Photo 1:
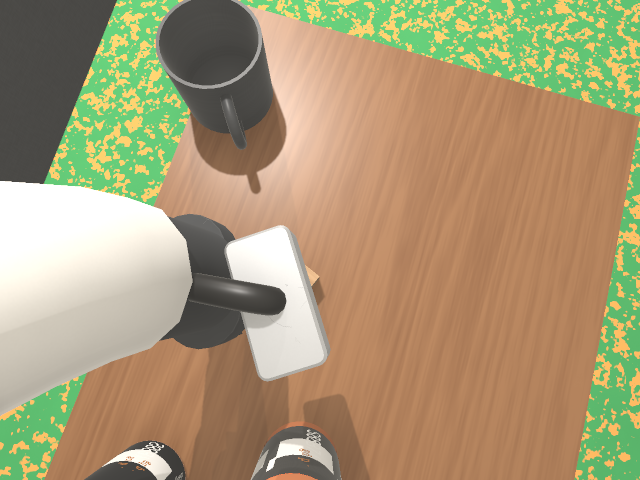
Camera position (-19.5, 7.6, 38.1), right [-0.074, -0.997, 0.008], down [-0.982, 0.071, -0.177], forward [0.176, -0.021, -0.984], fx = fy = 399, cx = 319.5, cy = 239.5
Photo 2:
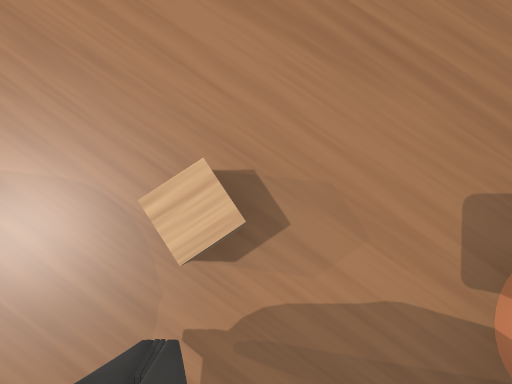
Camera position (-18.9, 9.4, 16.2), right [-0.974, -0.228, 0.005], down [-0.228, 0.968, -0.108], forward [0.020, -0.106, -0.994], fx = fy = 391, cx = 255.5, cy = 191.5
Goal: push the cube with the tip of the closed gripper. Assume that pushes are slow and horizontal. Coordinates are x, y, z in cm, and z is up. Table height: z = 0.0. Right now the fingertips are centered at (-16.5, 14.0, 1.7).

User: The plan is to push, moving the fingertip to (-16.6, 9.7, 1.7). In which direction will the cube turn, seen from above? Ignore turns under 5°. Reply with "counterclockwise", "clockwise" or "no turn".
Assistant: no turn

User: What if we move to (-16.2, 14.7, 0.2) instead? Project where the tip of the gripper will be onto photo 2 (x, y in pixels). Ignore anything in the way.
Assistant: (156, 351)

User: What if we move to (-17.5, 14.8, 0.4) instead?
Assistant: (188, 362)

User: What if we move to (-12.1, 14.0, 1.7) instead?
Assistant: (41, 316)

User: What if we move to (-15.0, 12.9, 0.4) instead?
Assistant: (138, 299)

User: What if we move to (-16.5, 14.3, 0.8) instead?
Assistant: (164, 346)
